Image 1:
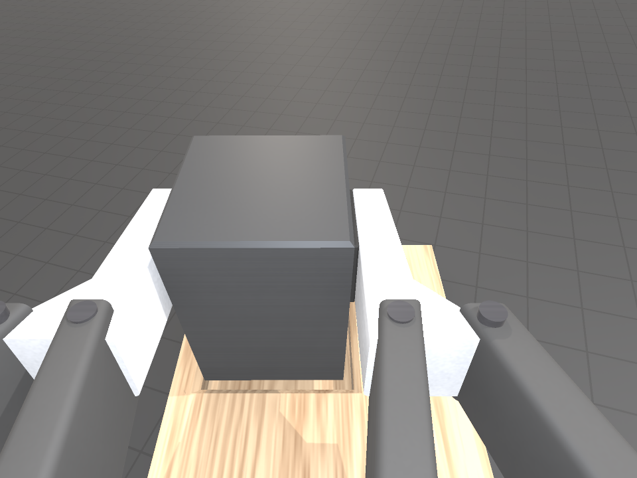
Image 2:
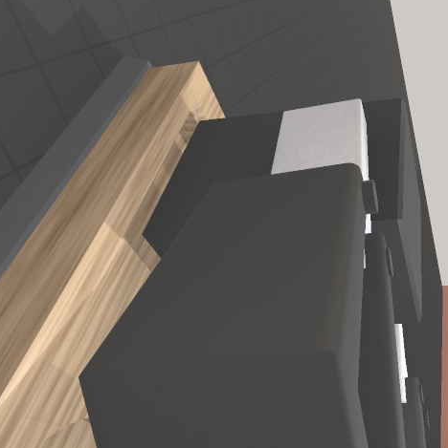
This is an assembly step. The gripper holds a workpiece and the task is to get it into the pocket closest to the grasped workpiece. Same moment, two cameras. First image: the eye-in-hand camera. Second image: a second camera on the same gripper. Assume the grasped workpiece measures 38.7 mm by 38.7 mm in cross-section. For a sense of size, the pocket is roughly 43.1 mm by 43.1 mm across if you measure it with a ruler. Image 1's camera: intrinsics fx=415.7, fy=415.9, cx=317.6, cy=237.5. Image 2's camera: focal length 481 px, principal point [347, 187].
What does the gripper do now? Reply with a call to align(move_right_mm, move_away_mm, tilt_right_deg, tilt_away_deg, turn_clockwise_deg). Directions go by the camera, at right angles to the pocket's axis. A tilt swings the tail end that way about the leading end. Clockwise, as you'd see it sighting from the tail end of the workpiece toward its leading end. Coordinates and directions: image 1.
align(1.0, 0.8, 0, 0, 0)
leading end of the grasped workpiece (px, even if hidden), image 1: [278, 322]
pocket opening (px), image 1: [281, 320]
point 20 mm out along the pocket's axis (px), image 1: [277, 280]
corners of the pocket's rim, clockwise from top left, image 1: [224, 268], [346, 268], [354, 386], [199, 386]
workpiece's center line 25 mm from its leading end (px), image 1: [272, 271]
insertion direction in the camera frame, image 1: [0.00, 0.70, 0.71]
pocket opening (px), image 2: [205, 222]
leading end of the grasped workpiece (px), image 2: [204, 223]
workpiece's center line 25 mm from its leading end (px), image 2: [293, 217]
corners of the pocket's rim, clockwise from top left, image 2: [197, 109], [251, 215], [213, 336], [131, 235]
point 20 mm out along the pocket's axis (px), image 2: [276, 218]
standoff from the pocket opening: 0.2 mm
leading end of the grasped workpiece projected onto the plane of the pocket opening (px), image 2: [203, 223]
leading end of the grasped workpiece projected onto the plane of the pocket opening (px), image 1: [278, 323]
